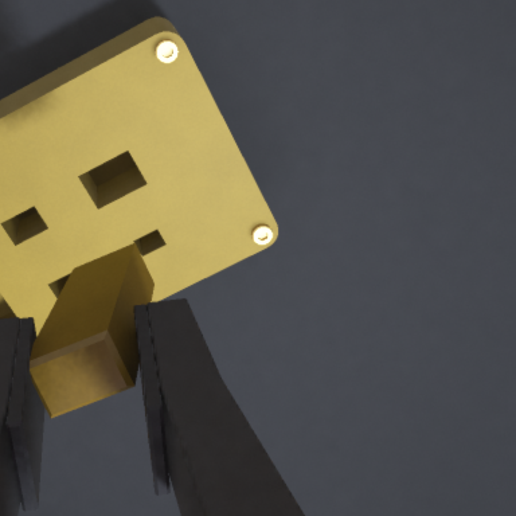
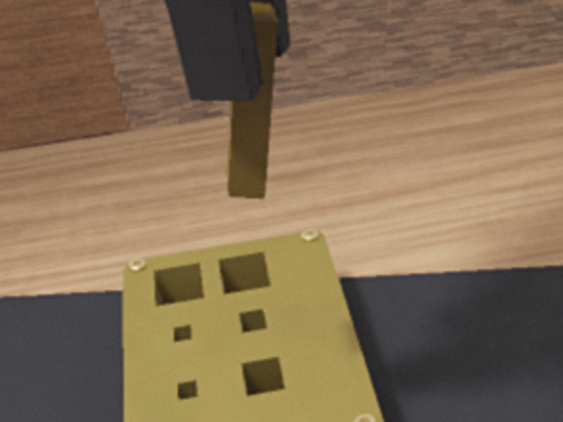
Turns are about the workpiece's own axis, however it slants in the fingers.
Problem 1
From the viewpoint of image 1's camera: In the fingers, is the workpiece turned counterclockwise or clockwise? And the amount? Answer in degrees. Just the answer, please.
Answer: 19° counterclockwise
